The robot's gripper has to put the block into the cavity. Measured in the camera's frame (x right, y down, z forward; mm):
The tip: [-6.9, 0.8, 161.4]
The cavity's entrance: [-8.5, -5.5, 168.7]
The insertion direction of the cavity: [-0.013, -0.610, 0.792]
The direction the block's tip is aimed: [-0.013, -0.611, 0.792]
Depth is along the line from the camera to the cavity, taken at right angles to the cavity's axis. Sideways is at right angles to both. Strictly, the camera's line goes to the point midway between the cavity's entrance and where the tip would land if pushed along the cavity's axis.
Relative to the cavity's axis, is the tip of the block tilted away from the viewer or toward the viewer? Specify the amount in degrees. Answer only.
0 deg
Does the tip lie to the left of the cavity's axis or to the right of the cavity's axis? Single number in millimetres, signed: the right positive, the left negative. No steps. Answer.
1.5
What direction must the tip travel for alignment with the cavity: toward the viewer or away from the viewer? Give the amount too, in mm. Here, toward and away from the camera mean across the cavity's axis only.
0.4 mm toward
